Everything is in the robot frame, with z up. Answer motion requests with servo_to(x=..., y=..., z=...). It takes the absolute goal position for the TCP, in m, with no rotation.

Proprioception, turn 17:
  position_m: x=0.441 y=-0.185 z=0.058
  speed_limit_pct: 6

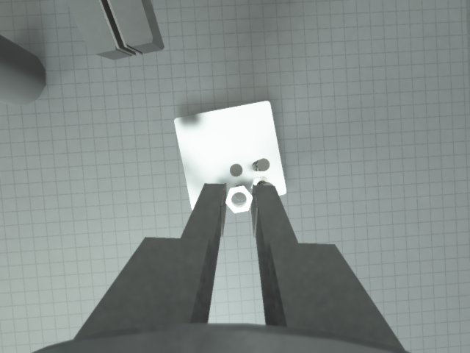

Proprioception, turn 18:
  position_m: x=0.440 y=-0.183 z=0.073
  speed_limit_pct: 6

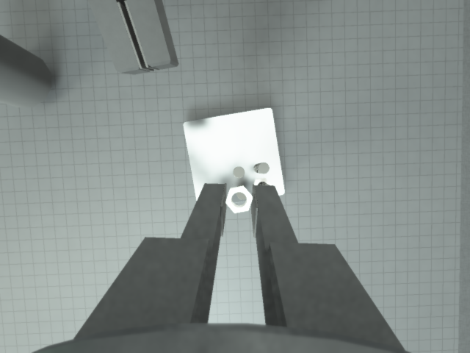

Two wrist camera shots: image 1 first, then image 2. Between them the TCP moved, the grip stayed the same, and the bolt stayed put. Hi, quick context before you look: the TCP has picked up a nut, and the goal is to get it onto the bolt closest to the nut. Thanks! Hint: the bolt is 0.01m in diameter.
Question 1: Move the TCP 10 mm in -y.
servo_to(x=0.440, y=-0.193, z=0.073)
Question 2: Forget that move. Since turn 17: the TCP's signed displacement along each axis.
x=-0.001 y=0.002 z=0.015
